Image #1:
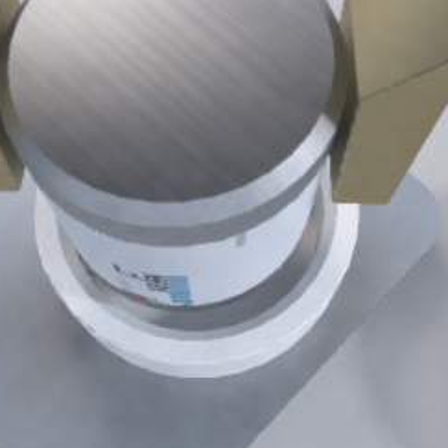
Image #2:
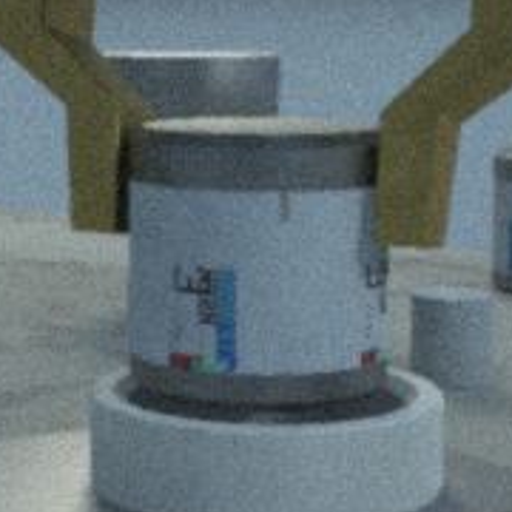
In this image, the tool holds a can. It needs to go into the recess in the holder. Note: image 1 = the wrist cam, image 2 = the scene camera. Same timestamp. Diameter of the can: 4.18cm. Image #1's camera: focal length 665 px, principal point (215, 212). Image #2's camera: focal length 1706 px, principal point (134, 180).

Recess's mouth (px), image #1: (196, 200)
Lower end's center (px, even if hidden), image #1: (188, 197)
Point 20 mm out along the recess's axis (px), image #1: (191, 146)
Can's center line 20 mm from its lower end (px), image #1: (181, 143)
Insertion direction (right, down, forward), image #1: [0.01, 0.37, 0.93]
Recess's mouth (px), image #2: (265, 388)
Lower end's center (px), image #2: (257, 385)
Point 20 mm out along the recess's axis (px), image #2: (266, 266)
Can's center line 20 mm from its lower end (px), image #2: (258, 263)
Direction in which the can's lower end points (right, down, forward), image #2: [0.00, 0.99, 0.10]
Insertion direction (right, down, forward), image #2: [0.00, 0.99, 0.10]
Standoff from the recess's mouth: 0.2 mm
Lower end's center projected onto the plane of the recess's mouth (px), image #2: (257, 386)
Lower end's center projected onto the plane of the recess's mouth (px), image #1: (188, 197)
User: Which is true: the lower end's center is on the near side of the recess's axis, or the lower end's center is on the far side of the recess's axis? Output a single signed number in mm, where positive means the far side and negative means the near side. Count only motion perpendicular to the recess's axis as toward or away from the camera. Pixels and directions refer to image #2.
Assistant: 0.8
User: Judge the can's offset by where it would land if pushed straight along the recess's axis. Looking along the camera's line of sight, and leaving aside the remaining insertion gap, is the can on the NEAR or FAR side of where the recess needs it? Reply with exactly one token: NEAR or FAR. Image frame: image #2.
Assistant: FAR
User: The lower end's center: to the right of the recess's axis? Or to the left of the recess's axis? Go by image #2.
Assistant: Left
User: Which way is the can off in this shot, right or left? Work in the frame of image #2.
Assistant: It's off to the left.
